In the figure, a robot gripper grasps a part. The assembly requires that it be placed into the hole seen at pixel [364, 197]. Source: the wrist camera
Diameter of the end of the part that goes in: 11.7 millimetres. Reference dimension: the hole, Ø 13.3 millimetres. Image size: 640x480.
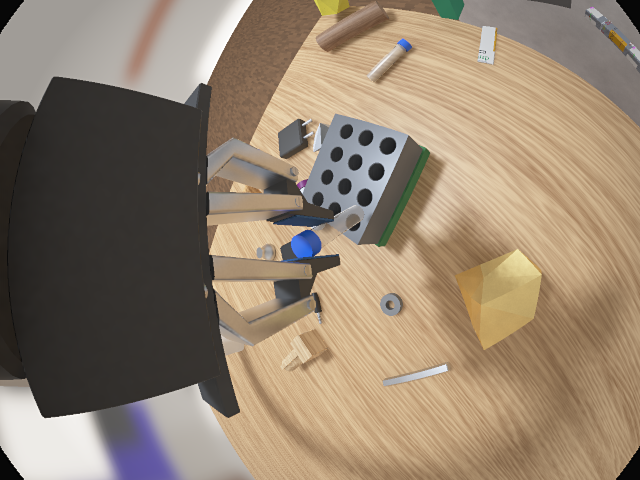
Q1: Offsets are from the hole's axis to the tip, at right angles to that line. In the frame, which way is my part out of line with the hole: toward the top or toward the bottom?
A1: bottom
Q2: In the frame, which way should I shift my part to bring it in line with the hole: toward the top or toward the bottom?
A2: top
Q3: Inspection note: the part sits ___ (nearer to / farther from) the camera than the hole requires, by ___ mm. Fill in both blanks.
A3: Nearer to, 5.7 mm
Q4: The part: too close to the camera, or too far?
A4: Too close
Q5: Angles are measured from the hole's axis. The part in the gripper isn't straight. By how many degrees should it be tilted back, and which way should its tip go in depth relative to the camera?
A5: 8°, tip toward the camera
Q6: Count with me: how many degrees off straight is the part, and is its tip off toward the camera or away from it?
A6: 8 degrees, away from the camera.
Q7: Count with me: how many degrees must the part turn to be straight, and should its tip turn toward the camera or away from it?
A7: 8 degrees, toward the camera.
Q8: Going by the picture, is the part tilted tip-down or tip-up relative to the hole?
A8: tip-up
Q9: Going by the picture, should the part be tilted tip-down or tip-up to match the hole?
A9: tip-down
